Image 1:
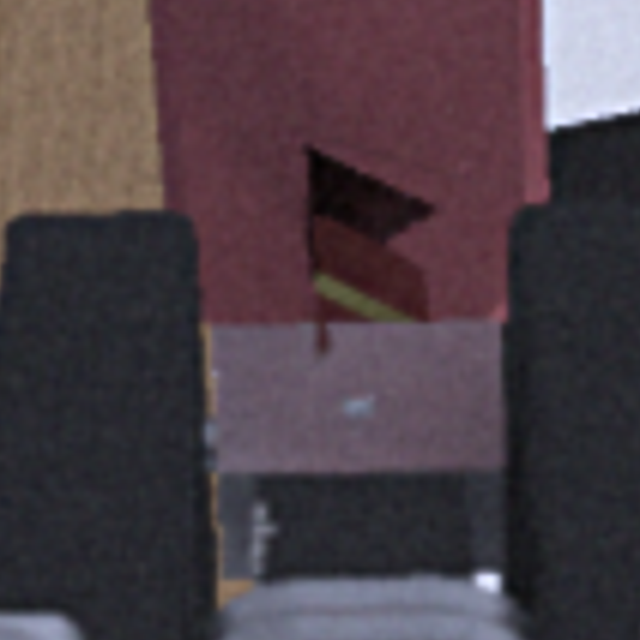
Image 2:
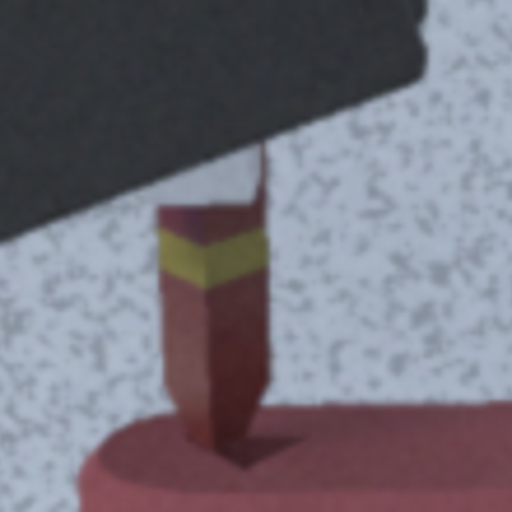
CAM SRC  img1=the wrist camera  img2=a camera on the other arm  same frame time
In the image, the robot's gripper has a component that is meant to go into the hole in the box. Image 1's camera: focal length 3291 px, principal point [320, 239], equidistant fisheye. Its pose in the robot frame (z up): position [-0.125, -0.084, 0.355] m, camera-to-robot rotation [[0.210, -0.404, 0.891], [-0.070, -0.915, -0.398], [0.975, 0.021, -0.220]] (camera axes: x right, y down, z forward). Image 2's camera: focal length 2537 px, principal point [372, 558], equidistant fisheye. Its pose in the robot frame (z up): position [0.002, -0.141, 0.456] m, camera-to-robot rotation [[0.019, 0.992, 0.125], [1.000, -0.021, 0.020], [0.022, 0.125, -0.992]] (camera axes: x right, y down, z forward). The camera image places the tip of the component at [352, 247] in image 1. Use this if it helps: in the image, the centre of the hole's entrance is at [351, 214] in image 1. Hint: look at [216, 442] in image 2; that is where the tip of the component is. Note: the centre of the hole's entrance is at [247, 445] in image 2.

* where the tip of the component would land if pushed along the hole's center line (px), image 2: [216, 445]
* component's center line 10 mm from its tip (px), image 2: [210, 257]
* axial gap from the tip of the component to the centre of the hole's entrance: 0.2 mm
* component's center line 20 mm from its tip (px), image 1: [358, 440]
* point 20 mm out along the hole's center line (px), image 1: [358, 402]
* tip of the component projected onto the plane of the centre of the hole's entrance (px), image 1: [352, 246]
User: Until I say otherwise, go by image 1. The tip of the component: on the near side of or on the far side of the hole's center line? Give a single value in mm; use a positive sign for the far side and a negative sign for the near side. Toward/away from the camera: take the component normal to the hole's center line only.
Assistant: 1.7
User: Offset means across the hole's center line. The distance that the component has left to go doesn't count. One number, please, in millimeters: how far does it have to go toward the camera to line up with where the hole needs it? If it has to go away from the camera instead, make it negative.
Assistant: +1.7 mm
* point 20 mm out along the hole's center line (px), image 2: [237, 69]
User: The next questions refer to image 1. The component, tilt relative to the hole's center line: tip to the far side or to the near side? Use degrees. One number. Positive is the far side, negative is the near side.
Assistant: 0
